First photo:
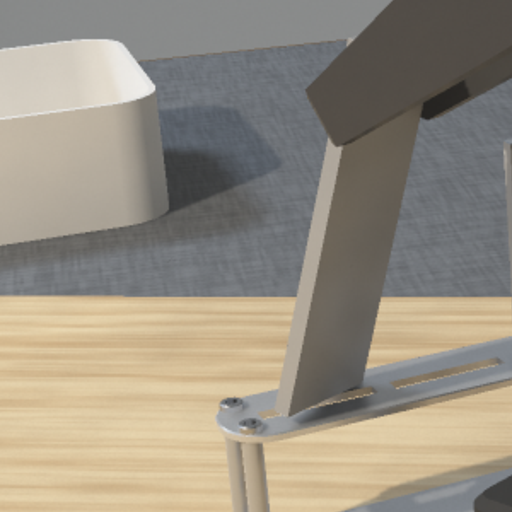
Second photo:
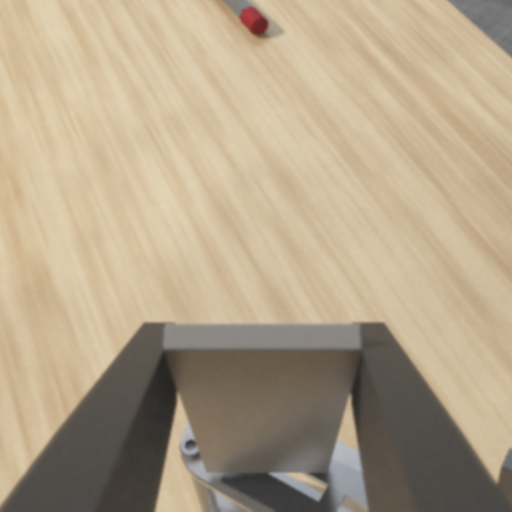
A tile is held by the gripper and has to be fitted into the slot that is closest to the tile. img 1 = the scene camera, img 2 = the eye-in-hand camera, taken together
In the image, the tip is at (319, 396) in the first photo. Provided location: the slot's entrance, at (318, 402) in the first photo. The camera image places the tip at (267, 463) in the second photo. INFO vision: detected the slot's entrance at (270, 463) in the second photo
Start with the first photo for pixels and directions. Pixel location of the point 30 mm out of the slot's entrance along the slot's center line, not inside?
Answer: (307, 284)
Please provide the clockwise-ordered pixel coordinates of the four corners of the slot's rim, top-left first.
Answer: (256, 412), (371, 386), (378, 392), (263, 419)
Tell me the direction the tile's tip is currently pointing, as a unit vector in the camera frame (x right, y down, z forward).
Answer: [-0.22, 0.89, 0.40]
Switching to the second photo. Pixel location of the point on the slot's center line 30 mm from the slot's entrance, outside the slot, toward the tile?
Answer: (258, 398)
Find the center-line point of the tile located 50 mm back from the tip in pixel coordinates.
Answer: (265, 410)
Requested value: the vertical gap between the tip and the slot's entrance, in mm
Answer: 1.9 mm
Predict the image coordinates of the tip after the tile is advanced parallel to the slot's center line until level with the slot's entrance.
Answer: (267, 467)
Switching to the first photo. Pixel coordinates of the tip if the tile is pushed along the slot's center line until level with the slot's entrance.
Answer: (319, 404)
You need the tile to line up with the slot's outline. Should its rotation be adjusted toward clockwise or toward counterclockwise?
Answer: It should be adjusted toward clockwise.
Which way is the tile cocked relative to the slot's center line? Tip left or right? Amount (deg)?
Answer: left, 14.9°
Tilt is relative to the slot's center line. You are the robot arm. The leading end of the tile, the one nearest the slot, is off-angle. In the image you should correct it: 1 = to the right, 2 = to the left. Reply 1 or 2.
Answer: 1
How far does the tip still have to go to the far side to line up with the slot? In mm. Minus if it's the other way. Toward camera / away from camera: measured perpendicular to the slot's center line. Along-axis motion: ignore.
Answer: 1.1
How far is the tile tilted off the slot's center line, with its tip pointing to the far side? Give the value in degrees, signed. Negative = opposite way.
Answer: 6.4
